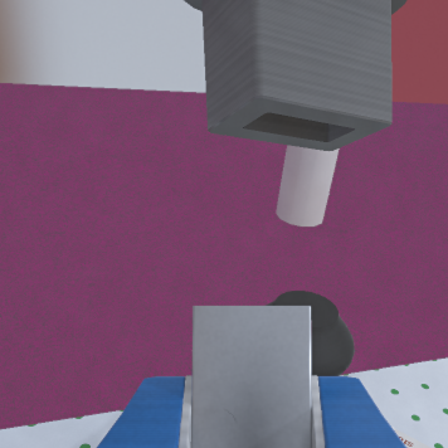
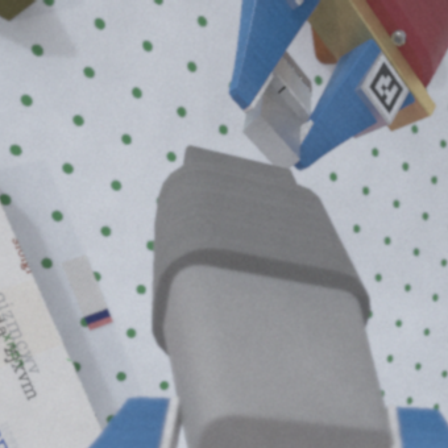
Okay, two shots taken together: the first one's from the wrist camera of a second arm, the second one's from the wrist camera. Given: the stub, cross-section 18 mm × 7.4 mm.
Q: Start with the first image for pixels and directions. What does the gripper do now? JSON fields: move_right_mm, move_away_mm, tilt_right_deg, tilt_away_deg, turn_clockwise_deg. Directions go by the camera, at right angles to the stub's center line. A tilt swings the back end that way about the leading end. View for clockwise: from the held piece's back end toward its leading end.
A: {"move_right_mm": -8.0, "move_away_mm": -4.3, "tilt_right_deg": 2, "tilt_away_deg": 12, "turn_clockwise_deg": 31}
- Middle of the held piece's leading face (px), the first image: (300, 128)
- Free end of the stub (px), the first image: (251, 311)
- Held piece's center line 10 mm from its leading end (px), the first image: (298, 67)
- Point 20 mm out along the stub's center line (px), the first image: (252, 190)
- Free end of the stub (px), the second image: (271, 145)
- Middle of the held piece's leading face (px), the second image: (233, 189)
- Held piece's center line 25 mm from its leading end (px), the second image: (243, 232)
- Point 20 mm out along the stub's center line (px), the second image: (268, 178)
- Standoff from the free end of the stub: 33 mm
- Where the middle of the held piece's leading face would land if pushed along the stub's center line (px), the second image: (243, 134)
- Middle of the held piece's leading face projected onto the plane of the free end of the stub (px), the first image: (301, 316)
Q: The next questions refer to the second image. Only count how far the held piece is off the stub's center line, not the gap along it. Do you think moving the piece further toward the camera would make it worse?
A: Yes
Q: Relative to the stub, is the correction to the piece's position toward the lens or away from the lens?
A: Away from the lens
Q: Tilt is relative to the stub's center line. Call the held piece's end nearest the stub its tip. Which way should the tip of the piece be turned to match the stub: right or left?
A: Right
